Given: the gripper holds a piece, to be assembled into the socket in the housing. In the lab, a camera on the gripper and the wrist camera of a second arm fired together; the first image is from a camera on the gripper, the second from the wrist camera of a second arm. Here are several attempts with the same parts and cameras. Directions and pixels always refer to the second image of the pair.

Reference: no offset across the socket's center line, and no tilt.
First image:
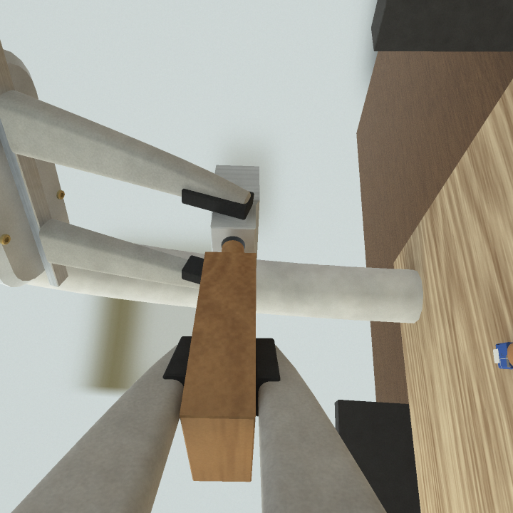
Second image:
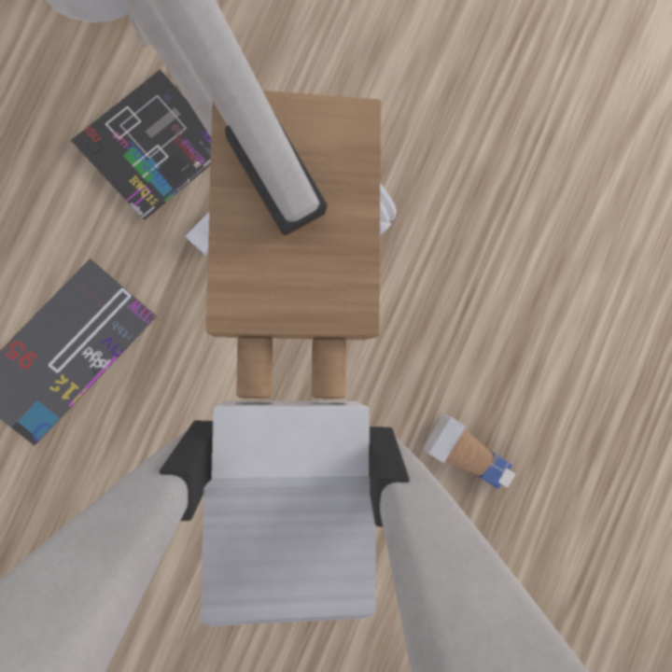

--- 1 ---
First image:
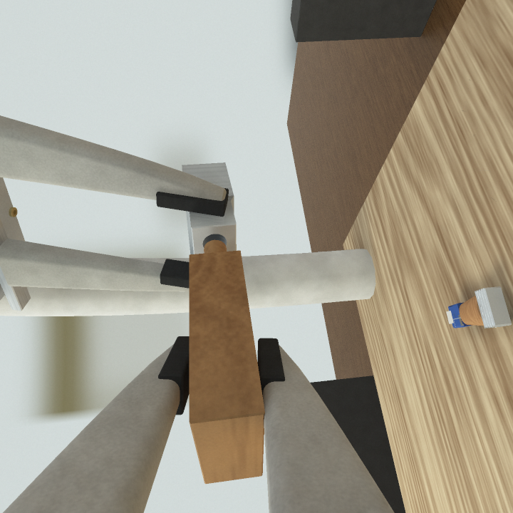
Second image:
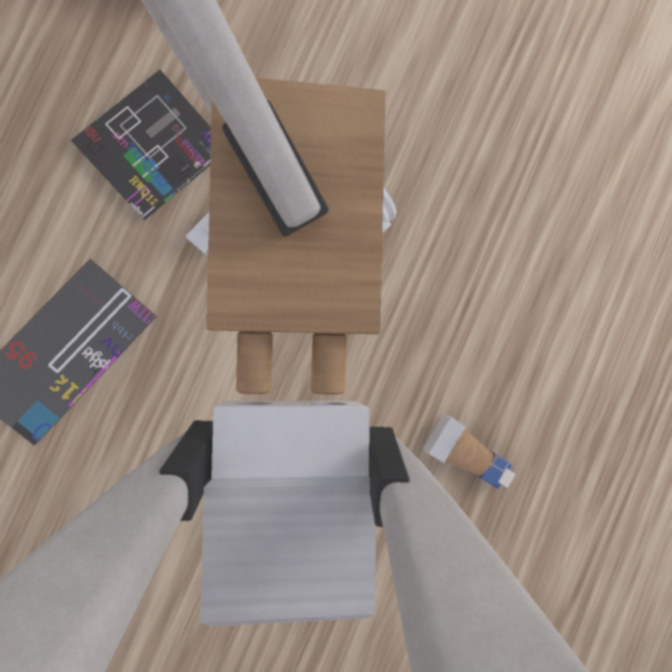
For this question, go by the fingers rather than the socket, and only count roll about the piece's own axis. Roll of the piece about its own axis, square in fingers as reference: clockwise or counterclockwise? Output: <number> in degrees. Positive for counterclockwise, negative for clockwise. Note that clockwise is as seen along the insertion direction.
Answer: 2
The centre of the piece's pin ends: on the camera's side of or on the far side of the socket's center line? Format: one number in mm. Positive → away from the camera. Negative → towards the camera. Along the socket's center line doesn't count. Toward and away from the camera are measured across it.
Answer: 0.1
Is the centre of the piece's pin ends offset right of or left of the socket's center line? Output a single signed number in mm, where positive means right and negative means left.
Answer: -0.1
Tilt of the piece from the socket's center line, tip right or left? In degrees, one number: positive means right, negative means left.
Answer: 0
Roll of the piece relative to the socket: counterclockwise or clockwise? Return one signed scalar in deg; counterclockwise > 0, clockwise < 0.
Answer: 2
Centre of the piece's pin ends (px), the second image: (291, 392)
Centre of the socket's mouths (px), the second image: (291, 403)
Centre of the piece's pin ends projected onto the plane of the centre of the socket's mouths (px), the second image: (291, 403)

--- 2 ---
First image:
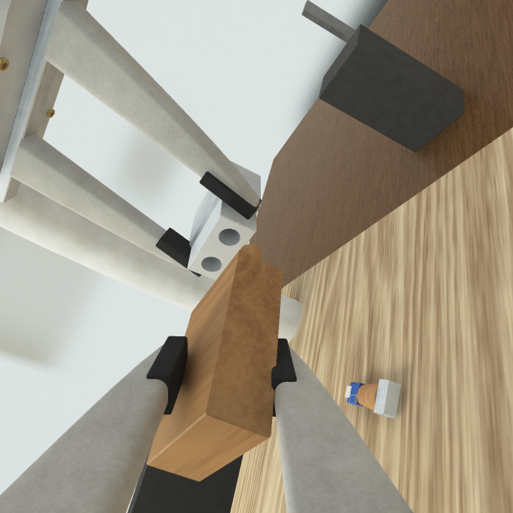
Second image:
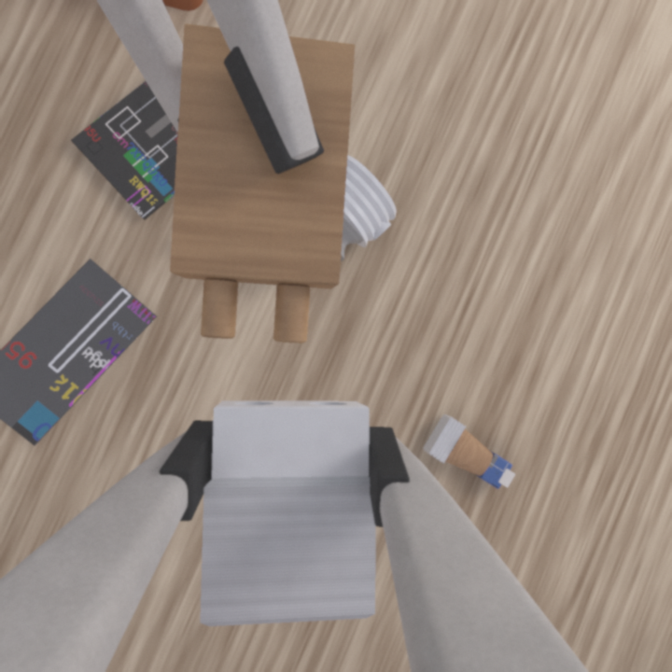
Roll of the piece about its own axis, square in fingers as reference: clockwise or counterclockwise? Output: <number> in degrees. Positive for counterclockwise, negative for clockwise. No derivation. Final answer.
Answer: -29
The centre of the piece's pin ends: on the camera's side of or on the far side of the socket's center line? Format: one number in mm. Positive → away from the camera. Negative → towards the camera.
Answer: 5.4
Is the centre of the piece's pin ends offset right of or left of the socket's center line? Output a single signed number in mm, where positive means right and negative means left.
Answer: -9.8
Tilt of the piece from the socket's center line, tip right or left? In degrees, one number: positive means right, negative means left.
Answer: -2
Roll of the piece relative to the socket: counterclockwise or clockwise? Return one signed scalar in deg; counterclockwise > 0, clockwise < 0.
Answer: -1
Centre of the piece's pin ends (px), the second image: (254, 339)
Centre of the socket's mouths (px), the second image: (291, 403)
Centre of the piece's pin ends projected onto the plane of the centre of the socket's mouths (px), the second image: (252, 401)

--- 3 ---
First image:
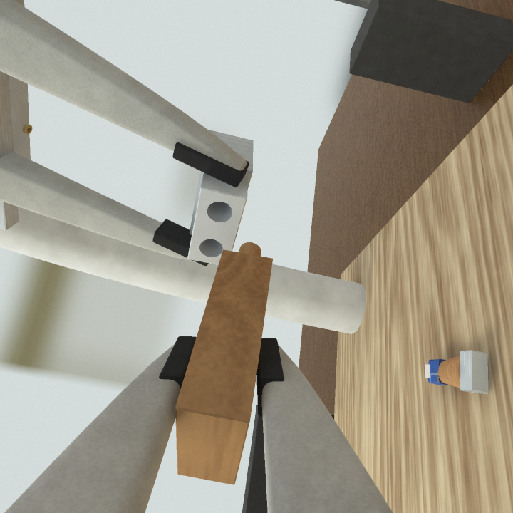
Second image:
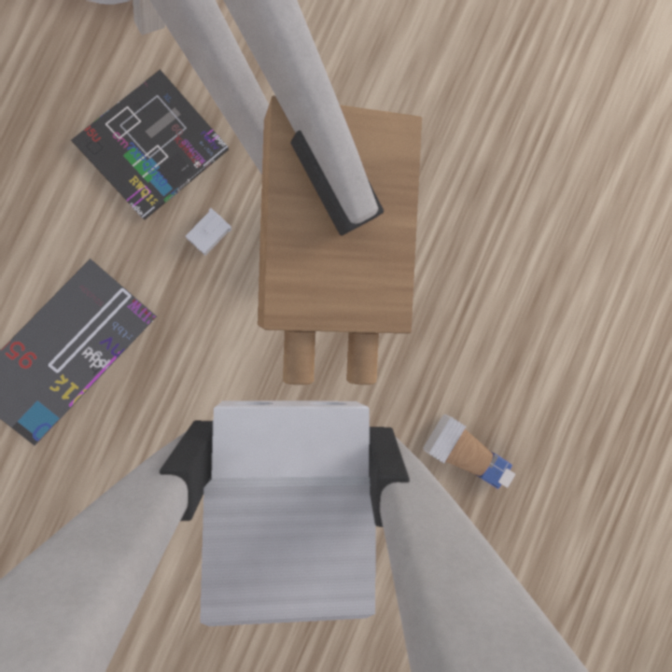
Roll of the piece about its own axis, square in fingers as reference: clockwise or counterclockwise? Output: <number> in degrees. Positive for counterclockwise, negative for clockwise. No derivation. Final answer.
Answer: -5
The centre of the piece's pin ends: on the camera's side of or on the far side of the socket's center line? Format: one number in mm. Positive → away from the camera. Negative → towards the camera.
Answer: 17.1
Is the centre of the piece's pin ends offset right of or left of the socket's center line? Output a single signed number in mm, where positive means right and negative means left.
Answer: 10.2
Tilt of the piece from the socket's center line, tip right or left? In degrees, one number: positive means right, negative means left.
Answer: -1
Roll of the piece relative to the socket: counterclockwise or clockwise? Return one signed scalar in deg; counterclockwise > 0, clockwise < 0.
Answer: 7
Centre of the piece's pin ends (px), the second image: (330, 382)
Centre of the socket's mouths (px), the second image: (291, 403)
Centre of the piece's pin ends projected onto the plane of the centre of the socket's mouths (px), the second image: (330, 398)

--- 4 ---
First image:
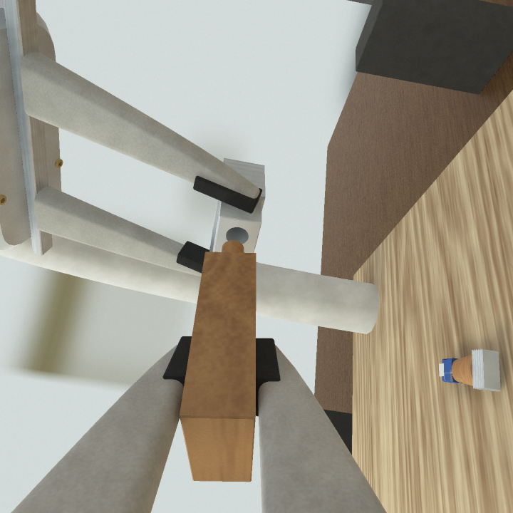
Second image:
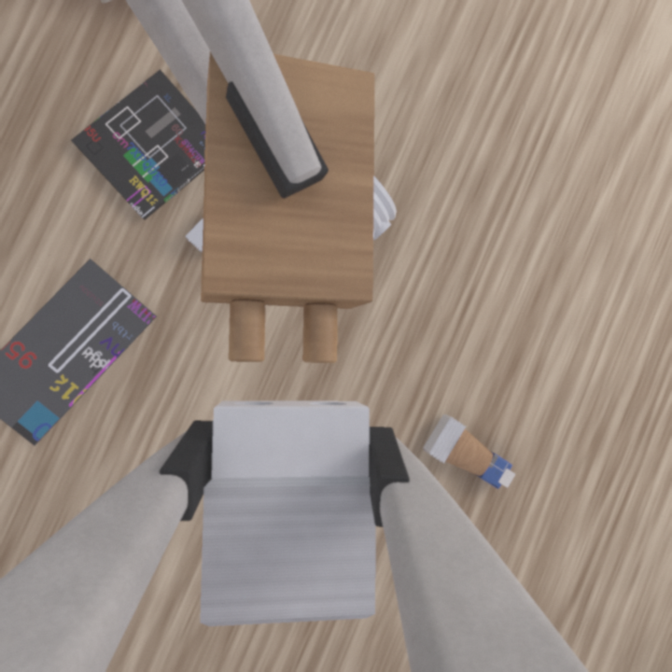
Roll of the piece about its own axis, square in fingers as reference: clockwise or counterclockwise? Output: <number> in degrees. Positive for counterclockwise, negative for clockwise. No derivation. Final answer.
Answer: 0
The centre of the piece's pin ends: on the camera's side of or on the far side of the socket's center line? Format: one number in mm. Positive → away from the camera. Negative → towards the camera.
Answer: -0.1
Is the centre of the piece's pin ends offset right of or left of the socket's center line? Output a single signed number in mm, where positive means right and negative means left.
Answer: -2.1
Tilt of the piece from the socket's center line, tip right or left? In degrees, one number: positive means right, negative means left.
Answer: 0
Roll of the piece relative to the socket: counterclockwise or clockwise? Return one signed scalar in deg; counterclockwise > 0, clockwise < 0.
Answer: 10
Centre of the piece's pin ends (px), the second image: (283, 362)
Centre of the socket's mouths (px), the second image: (291, 403)
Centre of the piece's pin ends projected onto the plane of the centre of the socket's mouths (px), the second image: (283, 403)

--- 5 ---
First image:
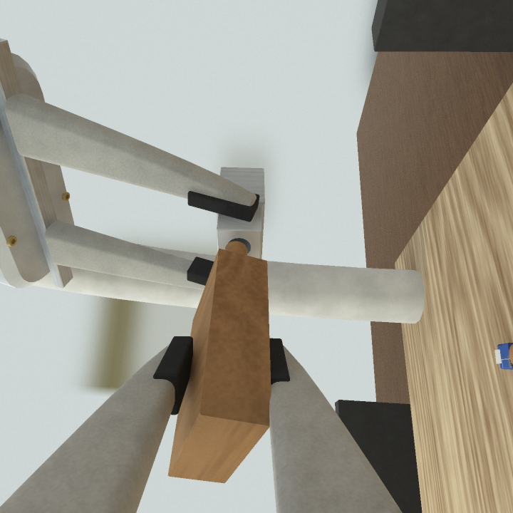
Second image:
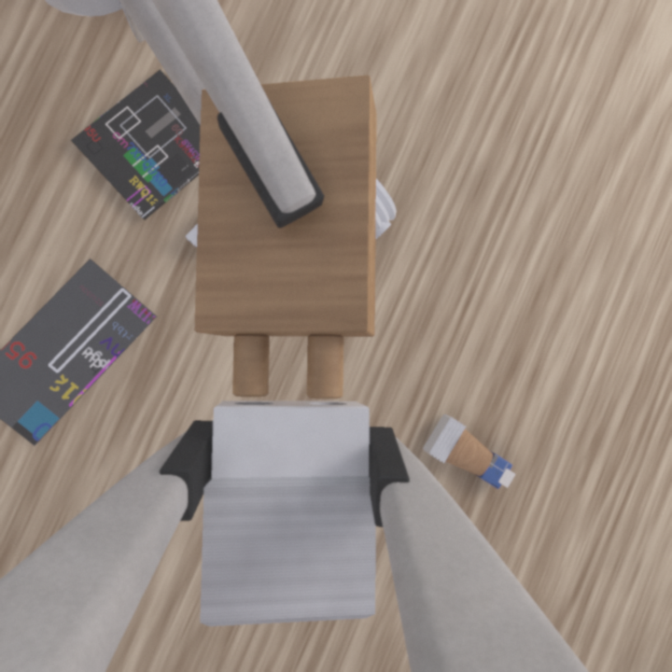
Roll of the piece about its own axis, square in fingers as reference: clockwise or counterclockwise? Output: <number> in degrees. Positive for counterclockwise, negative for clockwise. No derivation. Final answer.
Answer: -17
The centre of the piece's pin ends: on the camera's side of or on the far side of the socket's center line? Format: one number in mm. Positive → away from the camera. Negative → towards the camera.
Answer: -3.8
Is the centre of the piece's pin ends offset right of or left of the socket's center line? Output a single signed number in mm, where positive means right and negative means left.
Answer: -1.1
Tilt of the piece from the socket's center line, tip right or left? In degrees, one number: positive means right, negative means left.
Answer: 0
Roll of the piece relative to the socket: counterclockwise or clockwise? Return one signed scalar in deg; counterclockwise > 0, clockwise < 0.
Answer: -17
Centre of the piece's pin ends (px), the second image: (287, 397)
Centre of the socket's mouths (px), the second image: (291, 403)
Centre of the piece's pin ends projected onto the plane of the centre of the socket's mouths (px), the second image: (287, 404)
